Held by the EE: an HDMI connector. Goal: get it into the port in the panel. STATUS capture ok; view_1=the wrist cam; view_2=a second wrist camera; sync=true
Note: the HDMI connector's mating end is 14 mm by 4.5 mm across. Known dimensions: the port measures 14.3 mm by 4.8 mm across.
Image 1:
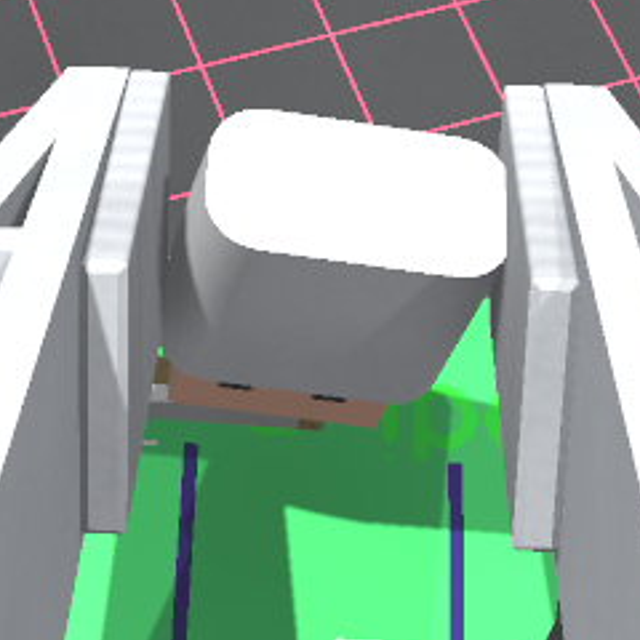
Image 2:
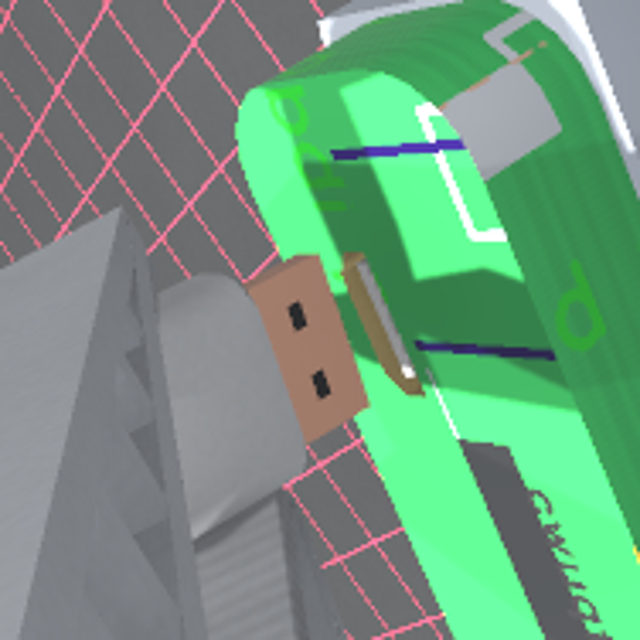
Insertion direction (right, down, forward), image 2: [0.78, -0.50, 0.38]
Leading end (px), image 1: (273, 385)

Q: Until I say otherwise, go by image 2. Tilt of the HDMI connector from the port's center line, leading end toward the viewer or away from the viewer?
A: Away

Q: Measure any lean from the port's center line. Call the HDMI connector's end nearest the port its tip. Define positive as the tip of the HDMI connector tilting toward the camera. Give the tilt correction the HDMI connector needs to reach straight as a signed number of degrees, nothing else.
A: 6
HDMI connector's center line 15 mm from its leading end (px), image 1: (317, 287)
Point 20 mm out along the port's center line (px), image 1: (245, 240)
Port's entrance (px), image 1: (221, 392)
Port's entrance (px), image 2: (378, 325)
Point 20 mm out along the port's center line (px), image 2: (204, 443)
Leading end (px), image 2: (330, 328)
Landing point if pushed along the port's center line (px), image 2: (381, 294)
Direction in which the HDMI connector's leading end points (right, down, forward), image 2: [0.78, -0.41, 0.46]
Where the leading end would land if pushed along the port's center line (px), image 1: (265, 426)

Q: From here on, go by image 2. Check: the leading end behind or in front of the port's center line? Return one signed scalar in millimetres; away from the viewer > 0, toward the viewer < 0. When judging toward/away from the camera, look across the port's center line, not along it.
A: -3.4

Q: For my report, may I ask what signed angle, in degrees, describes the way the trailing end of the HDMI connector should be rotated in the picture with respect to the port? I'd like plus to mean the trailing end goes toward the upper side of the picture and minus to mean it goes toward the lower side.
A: -4°

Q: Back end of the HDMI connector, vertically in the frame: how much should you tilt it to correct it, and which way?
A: 4°, down
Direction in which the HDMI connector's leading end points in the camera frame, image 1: [-0.19, 0.50, 0.85]
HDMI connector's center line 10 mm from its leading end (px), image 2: (241, 378)

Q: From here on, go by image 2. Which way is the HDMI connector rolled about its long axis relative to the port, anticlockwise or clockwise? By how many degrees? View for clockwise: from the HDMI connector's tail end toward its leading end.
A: 1 degree clockwise

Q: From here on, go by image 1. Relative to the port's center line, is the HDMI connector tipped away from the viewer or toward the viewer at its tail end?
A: Toward

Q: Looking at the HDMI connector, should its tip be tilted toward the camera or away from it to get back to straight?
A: toward
